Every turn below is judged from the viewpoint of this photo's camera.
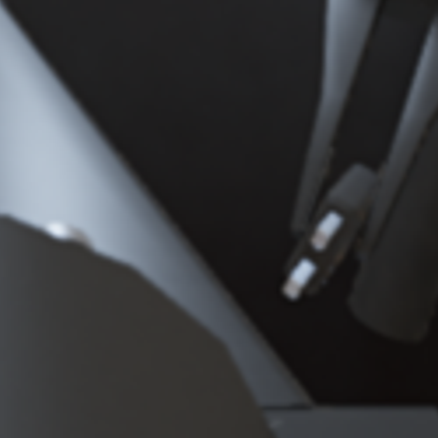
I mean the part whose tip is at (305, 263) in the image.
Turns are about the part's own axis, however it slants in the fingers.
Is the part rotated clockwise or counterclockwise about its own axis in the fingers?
clockwise
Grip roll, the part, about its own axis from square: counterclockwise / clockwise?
clockwise
